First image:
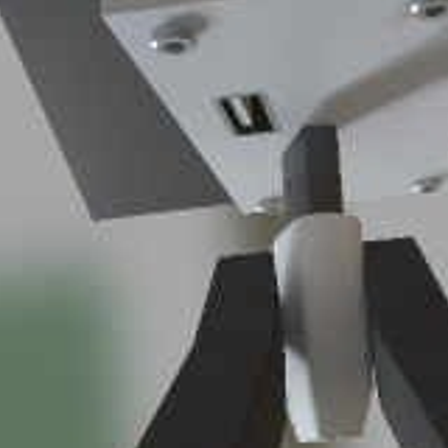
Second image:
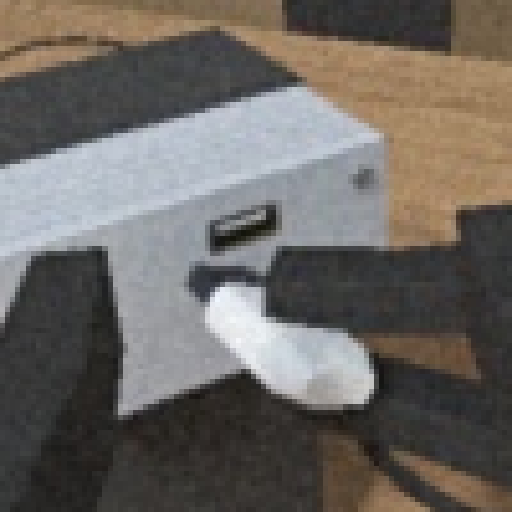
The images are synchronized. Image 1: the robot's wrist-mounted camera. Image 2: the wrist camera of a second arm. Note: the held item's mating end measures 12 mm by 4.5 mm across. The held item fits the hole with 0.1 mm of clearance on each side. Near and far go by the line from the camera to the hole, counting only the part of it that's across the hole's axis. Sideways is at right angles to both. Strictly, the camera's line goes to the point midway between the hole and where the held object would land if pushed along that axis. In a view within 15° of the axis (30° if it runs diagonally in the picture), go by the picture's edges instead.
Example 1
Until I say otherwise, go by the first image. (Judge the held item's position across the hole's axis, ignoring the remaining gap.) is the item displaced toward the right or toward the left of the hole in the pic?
toward the right
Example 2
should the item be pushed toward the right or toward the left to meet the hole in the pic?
toward the left
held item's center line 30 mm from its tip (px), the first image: (324, 368)
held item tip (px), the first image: (307, 140)
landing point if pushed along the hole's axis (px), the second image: (214, 272)
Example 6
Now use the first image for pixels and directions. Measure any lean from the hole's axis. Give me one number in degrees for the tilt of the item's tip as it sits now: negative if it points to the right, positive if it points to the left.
-2°
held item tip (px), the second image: (219, 277)
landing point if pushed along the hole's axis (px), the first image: (306, 126)
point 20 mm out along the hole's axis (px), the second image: (305, 279)
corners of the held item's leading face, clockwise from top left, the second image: (191, 263), (253, 267), (246, 291), (185, 288)
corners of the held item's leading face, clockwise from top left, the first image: (303, 123), (337, 124), (312, 155), (280, 154)
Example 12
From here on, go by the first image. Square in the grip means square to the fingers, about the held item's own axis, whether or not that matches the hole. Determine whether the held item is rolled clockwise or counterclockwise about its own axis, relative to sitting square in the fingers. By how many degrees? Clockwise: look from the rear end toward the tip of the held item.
clockwise, 17°
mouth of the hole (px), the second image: (244, 228)
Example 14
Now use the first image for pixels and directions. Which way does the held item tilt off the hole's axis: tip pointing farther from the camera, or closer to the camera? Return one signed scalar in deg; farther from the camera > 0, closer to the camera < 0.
-1
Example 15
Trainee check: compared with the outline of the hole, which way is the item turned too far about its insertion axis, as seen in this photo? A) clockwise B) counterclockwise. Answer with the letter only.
A
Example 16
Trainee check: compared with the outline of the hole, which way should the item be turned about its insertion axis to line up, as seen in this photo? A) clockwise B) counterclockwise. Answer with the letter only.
B
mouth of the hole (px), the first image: (247, 115)
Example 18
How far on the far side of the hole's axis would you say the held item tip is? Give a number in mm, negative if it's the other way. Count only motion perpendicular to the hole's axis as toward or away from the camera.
5.5
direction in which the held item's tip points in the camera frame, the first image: [-0.08, -0.99, 0.15]
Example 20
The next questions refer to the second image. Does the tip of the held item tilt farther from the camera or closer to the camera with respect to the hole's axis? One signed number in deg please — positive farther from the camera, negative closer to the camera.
2
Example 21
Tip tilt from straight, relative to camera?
2° away from the camera.
